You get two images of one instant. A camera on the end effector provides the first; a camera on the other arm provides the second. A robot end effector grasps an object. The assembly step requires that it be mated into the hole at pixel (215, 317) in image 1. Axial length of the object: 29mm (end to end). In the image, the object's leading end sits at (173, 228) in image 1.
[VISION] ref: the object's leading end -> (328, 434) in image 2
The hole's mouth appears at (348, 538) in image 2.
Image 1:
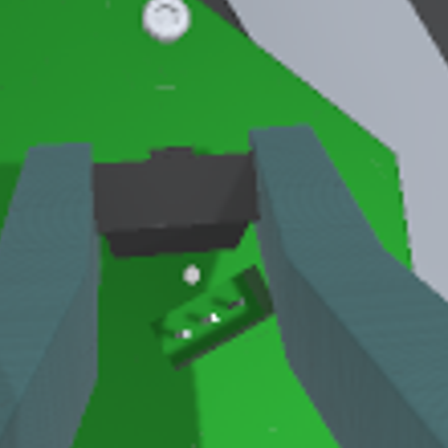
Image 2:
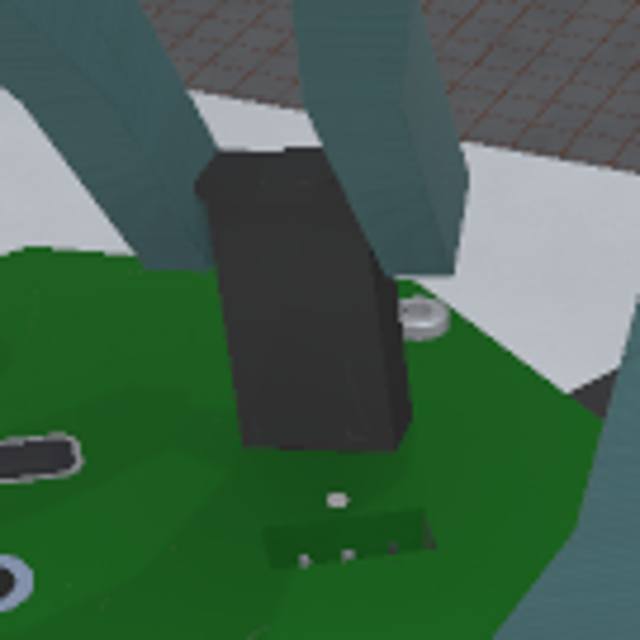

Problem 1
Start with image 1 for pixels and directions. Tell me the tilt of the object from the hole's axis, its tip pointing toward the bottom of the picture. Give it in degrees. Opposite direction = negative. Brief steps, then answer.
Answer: Tip at (173, 228)
20 mm back along its center line: (174, 204)
If it were straight, that would be at (192, 208)
The difference has a component of 3.3 px toward the top of the picture
At about 8.94 px/mm, that's 3.3 / 8.94 = 0.4 mm
Its rear end leans asin(0.4 / 20) = 1° that way, so its tip points toward the bottom of the picture
So: 1
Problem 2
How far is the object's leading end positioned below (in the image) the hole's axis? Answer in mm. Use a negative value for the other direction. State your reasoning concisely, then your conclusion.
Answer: Tip at (173, 228), hole at (215, 317)
Gap along the axis ≈ 3.7 mm
Pushed straight in, it lands at (169, 231)
Its miss has a component of 86.3 px toward the top of the picture
Scale that way ≈ 7.69 px/mm
Offset = 86.3 / 7.69 = 11.2 mm
So: -11.2
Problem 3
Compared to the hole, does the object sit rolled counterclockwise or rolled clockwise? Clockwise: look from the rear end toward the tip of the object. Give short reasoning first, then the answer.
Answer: Across its tip, its midline runs from (111, 233) to (234, 223)
Matched to the hole, that would run from (119, 258) to (226, 198)
So it's rolled about 25° clockwise
So: Clockwise
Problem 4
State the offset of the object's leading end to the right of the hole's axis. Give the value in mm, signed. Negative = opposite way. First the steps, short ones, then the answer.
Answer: Tip at (173, 228), hole at (215, 317)
Gap along the axis ≈ 3.7 mm
Pushed straight in, it lands at (169, 231)
Its miss has a component of 44.9 px left
Scale that way ≈ 7.64 px/mm
Offset = 44.9 / 7.64 = 5.9 mm
So: -5.9
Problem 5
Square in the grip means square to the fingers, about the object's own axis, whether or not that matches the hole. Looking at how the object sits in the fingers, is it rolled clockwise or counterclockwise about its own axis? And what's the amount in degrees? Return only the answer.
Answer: 0°
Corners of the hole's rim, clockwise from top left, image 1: (149, 324), (255, 263), (281, 310), (175, 371)
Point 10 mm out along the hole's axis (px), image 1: (227, 314)
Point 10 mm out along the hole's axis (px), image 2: (345, 450)
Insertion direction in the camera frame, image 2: [-0.02, 0.87, 0.49]
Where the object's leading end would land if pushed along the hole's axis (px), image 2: (329, 466)
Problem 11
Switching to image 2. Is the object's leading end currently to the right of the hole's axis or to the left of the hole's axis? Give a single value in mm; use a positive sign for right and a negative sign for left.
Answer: -1.6
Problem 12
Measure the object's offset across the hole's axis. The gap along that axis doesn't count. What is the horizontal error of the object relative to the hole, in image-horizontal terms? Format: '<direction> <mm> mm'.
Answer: left 1.6 mm
